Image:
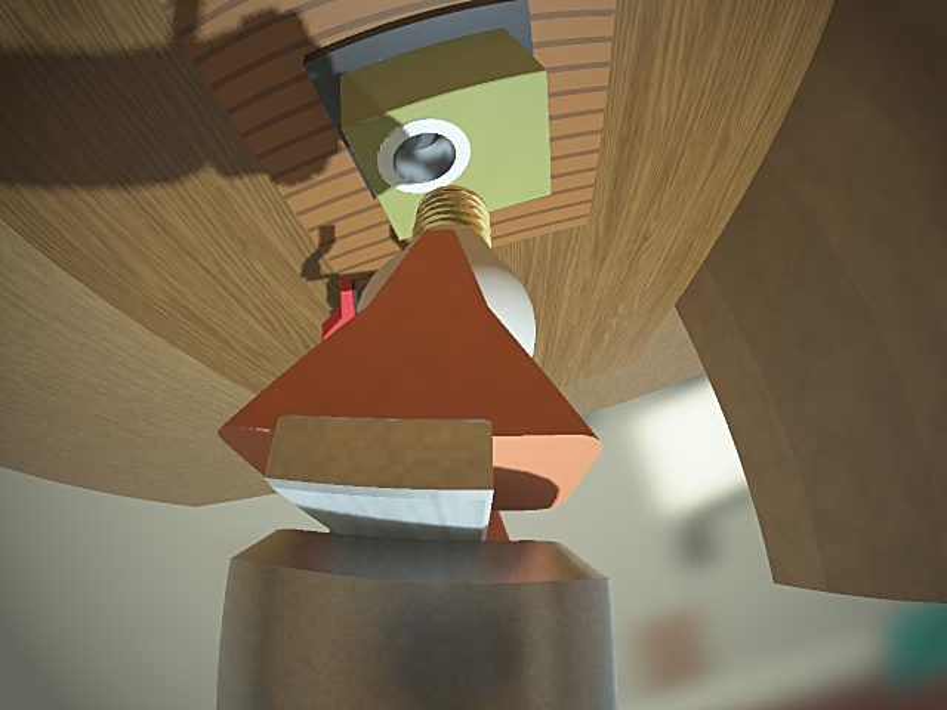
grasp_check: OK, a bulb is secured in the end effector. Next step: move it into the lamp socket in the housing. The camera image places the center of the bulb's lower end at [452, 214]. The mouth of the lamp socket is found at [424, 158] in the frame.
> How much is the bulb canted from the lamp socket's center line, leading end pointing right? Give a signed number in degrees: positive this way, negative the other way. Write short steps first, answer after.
Leading end at [452, 214]
10 mm back along its center line: [451, 230]
If it were straight, that would be at [459, 234]
The difference has a component of 6.1 px left
At about 2.97 px/mm, that's 6.1 / 2.97 = 2.1 mm
Its tail end leans asin(2.1 / 10) = 12° that way, so its leading end points right
Answer: 12
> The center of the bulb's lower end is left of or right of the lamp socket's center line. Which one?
right
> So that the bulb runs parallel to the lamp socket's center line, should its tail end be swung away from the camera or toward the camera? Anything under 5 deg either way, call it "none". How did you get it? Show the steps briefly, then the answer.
If it were straight, the bulb would be seen about 47° from end-on
It's seen about 32° from end-on
Its tail end leans 47 - 32 = 15° toward the camera, so its leading end points away from the camera
Answer: away
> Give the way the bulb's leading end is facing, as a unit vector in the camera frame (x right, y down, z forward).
[0.00, -0.80, 0.61]
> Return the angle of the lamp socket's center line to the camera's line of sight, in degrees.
38 deg
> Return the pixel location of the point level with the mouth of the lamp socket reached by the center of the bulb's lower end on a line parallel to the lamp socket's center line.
[431, 151]
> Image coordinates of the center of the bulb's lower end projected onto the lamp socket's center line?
[444, 222]
